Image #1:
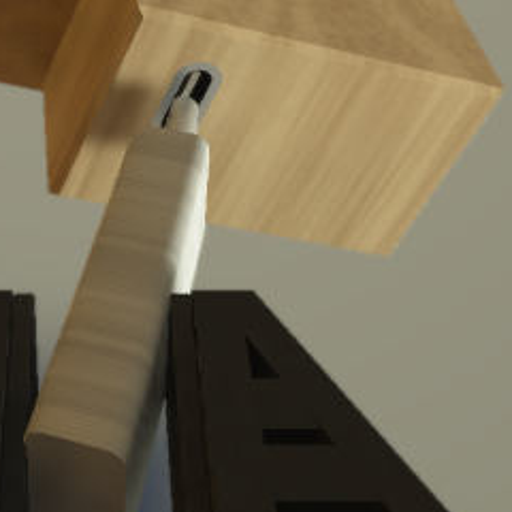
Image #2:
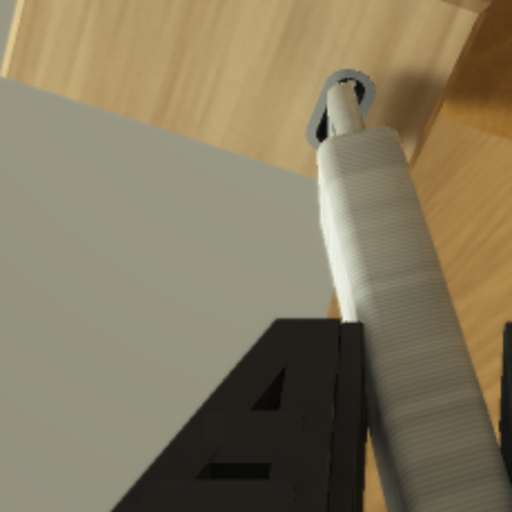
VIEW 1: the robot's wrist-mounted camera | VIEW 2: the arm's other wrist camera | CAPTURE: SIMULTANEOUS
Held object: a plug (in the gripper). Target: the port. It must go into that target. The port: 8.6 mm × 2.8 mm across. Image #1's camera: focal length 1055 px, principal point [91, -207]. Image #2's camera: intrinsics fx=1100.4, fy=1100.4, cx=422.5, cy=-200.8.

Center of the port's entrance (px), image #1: [186, 102]
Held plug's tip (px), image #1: [184, 130]
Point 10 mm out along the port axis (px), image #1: [203, 185]
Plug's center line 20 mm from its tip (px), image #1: [136, 291]
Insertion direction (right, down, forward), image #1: [-0.08, -0.48, 0.88]
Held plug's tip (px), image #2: [341, 113]
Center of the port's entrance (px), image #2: [340, 112]
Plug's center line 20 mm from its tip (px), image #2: [395, 313]
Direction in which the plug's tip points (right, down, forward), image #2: [-0.27, -0.52, 0.81]
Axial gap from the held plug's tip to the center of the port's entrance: 2.0 mm
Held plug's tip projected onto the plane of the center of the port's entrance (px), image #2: [344, 98]
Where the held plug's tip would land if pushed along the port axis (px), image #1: [181, 115]
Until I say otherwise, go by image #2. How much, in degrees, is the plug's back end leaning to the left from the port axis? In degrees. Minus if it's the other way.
-21
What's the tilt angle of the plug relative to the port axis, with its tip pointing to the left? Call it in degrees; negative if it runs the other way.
+21
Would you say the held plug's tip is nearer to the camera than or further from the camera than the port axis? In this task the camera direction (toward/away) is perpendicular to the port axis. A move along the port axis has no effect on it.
Nearer
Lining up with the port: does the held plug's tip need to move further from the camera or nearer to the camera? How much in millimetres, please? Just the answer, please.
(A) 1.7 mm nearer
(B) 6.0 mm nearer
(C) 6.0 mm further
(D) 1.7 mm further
D
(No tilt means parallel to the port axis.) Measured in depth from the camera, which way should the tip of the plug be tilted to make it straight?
Away from the camera
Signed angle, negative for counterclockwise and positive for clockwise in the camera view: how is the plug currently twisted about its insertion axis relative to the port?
-20°
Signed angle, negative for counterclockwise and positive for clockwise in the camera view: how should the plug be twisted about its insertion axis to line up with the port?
20°
